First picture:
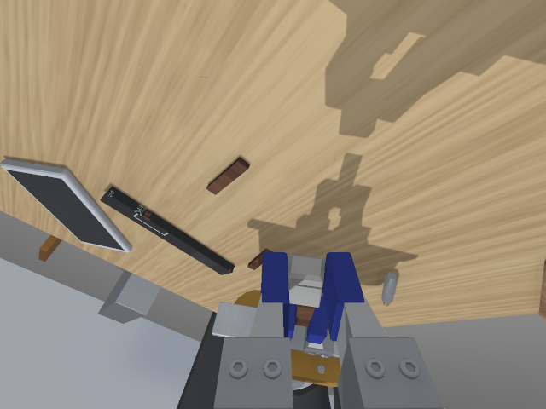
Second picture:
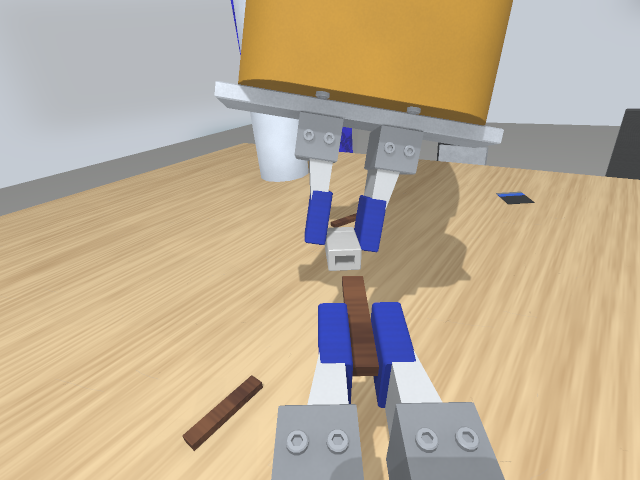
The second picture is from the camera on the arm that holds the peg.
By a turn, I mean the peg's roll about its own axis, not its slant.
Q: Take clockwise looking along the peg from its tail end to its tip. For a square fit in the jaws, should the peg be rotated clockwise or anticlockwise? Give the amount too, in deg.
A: 0 degrees
